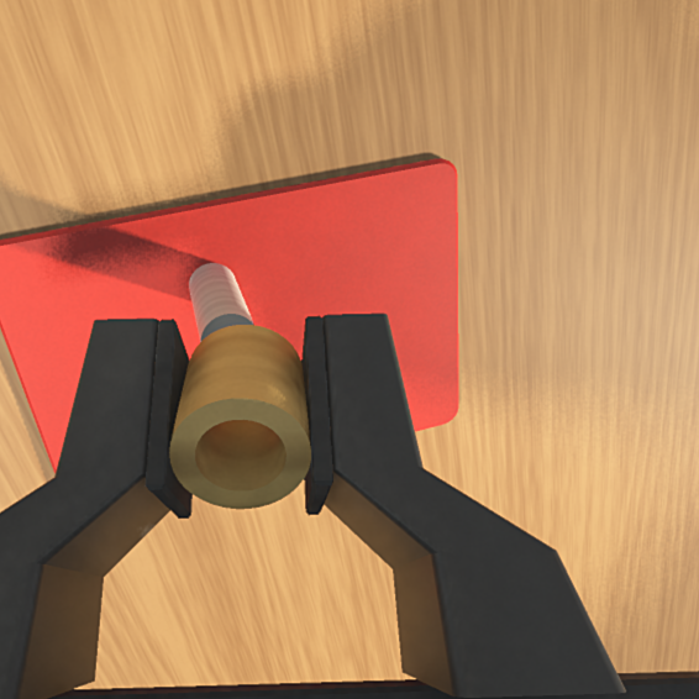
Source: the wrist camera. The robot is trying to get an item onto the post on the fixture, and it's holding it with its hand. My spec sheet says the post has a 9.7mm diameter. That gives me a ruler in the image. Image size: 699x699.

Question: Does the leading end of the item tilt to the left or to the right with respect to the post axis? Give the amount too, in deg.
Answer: right, 12 deg
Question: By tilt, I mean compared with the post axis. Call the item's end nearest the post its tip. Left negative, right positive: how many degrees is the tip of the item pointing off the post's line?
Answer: 12°
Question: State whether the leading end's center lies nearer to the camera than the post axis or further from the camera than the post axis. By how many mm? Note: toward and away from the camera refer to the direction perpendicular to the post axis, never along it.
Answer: 0 mm
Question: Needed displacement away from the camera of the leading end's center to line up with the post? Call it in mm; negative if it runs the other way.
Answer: 0
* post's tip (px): x=229, y=339
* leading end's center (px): x=245, y=374
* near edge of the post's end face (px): x=221, y=315
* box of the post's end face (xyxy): [200, 313, 257, 364]
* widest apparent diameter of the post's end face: 58 px
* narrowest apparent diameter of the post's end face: 50 px
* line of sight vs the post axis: 28 deg
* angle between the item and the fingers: 36 deg
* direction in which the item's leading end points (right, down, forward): [-0.02, -0.43, 0.90]
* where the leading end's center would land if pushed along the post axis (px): x=233, y=338
